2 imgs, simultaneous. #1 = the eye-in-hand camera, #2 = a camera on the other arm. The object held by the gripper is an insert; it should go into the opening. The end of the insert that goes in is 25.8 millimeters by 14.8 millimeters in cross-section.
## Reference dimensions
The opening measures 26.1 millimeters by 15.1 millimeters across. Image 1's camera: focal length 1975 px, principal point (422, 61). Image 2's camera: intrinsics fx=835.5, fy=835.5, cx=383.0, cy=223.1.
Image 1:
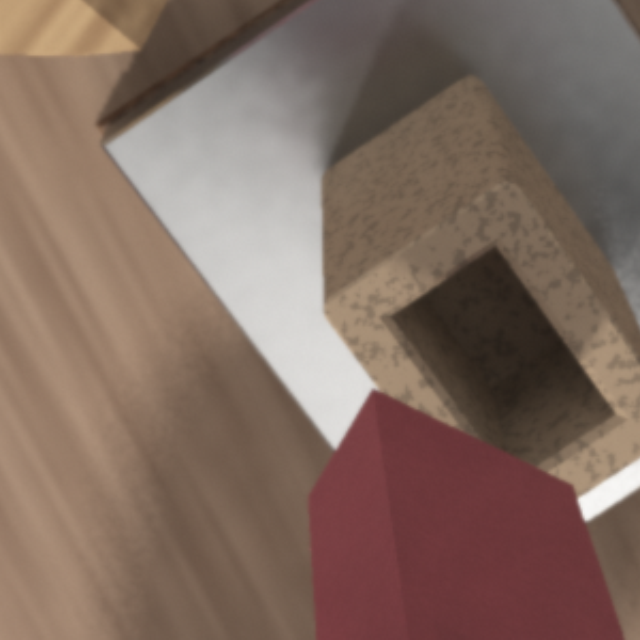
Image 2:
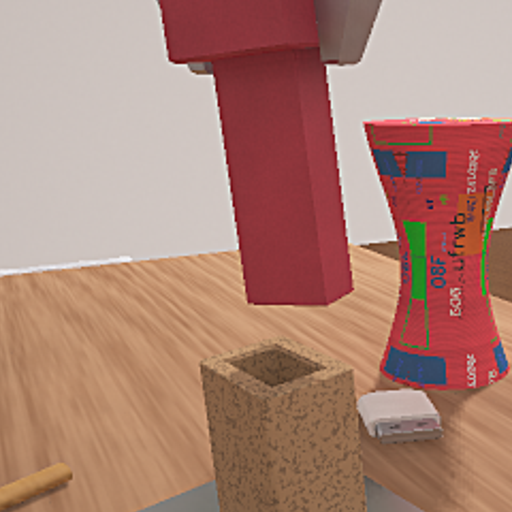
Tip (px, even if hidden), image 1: (440, 488)
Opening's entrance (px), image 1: (505, 368)
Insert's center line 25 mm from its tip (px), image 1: (464, 607)
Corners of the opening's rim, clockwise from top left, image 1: (390, 318), (496, 248), (617, 417), (513, 485)
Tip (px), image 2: (300, 298)
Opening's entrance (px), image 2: (273, 363)
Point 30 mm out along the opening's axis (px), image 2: (261, 257)
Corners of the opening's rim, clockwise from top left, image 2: (227, 359), (273, 344), (323, 367), (273, 385)
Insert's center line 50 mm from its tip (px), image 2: (276, 118)
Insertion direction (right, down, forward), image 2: [0.08, 0.97, 0.21]
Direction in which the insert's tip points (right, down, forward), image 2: [0.11, 0.98, 0.17]
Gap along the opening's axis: 0.0154 m
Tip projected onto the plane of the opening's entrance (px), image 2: (306, 350)
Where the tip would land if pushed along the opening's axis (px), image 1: (432, 432)
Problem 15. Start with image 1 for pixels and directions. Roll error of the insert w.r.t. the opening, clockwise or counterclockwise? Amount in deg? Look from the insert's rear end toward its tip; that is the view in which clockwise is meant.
Counterclockwise, 26°
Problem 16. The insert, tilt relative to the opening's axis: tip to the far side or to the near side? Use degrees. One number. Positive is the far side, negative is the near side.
-3
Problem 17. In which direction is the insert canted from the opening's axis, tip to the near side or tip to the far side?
Near side
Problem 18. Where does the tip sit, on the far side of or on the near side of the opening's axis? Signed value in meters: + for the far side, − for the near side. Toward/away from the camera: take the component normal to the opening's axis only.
+0.0062
